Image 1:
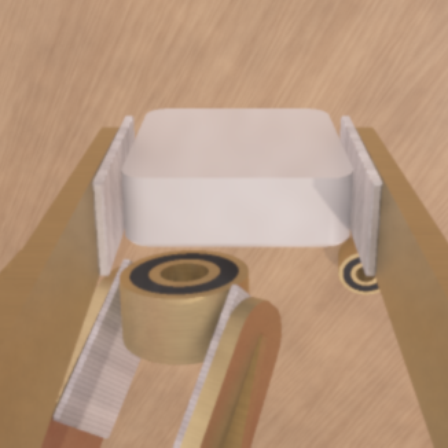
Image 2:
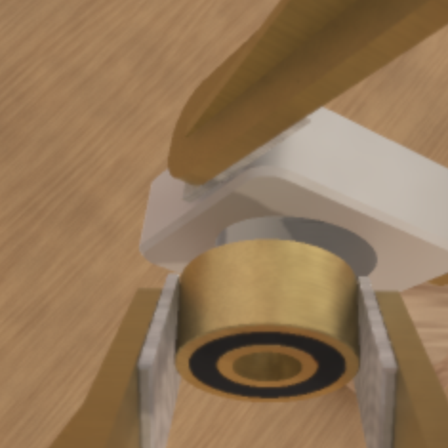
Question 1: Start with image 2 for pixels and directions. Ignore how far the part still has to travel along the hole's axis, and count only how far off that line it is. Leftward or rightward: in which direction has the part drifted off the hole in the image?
Leftward
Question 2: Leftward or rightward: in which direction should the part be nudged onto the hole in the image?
Rightward
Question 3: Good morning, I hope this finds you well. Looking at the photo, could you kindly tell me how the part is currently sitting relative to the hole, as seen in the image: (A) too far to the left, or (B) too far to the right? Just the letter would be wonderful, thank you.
A
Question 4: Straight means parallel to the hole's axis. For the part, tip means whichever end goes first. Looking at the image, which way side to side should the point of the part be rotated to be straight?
Right
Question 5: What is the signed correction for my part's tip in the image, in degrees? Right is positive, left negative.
6°
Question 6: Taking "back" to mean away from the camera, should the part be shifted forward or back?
back
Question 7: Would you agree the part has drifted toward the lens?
Yes
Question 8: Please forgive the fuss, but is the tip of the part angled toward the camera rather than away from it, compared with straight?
No
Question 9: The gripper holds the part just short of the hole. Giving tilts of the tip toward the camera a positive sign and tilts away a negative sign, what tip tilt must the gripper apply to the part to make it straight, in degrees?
+6°
